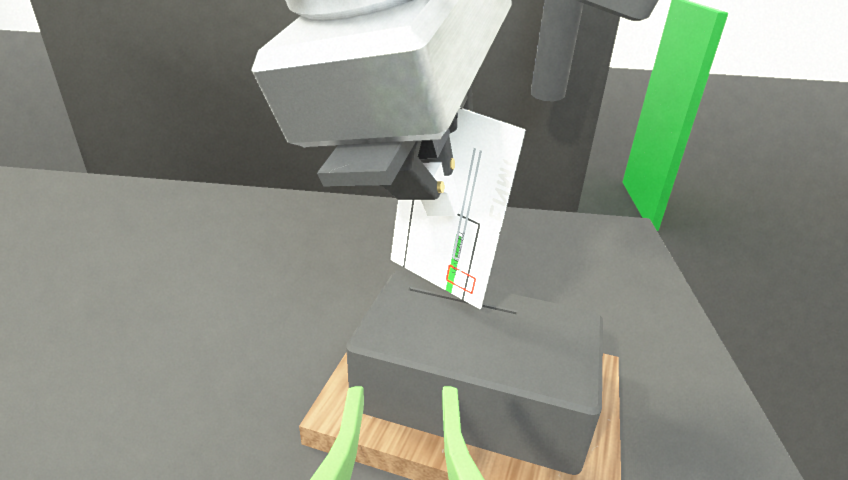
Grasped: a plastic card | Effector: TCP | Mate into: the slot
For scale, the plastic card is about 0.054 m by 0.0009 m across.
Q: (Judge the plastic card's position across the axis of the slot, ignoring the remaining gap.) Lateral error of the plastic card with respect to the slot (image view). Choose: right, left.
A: Left
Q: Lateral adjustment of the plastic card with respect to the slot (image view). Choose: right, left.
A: Right
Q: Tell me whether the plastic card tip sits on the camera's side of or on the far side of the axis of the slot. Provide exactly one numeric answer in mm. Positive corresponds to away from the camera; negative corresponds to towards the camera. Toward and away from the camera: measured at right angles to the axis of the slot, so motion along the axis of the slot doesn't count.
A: -3
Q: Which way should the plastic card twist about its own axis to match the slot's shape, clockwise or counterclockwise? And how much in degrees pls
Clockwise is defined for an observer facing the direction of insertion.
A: Counterclockwise, 19°
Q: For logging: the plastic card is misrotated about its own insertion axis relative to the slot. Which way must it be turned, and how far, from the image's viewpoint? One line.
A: counterclockwise 19 degrees
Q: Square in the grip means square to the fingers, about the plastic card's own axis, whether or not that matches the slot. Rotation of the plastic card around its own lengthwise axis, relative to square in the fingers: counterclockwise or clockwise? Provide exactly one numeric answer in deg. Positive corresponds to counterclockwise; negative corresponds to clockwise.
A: -21
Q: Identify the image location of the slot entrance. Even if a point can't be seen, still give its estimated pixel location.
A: (461, 300)
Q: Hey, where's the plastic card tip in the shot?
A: (433, 283)
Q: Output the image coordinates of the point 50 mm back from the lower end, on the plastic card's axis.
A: (450, 190)
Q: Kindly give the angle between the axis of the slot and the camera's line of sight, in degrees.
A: 52°
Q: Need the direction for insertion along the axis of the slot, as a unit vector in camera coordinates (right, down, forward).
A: [-0.04, 0.85, 0.52]
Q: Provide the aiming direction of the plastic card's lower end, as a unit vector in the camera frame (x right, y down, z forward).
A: [-0.14, 0.85, 0.51]
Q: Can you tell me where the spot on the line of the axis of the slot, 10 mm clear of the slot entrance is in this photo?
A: (463, 284)
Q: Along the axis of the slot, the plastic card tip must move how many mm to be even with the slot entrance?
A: 12 mm
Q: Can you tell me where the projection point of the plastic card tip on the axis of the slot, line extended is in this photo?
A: (463, 281)
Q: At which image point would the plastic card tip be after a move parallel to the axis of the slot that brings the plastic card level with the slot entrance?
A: (432, 301)
